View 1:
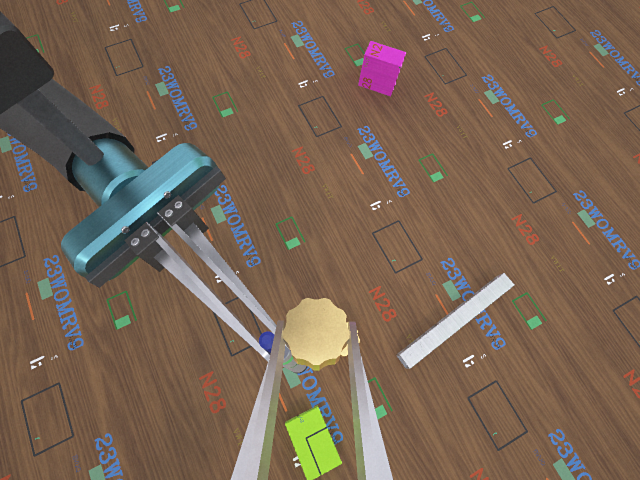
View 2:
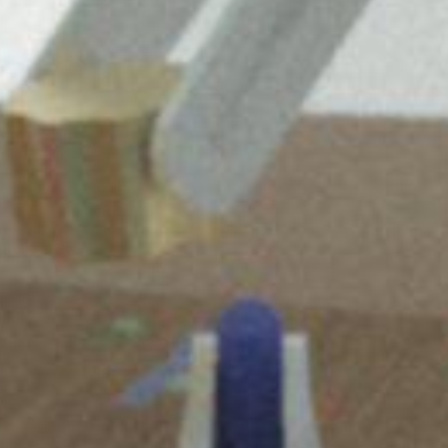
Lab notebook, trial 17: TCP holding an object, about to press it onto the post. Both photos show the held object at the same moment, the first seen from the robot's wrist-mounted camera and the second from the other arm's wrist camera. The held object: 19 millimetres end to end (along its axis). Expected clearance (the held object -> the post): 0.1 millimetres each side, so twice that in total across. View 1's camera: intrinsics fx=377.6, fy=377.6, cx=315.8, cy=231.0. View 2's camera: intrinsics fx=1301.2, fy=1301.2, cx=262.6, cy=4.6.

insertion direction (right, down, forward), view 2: [0.00, 0.97, 0.25]
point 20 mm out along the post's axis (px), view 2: (249, 156)

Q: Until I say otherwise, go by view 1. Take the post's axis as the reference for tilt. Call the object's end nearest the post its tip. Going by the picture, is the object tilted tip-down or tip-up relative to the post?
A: tip-down

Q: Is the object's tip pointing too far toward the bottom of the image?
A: Yes
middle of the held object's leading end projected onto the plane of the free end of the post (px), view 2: (125, 243)
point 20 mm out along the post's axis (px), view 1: (257, 332)
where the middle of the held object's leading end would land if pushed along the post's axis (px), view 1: (317, 339)

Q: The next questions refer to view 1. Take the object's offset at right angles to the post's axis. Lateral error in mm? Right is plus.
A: 25 mm

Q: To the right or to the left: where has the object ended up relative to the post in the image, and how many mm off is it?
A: To the right, 25 mm
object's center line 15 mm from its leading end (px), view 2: (112, 118)
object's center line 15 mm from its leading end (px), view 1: (316, 331)
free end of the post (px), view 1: (266, 339)
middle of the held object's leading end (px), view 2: (124, 222)
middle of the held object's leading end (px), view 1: (316, 338)
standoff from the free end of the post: 3 mm

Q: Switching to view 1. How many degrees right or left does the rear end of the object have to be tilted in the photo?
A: 4.9° left.

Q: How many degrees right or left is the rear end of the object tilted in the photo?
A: 4.9° right.
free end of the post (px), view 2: (249, 306)

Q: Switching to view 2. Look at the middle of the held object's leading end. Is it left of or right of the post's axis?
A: left

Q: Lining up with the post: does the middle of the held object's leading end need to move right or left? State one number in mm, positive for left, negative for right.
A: -16
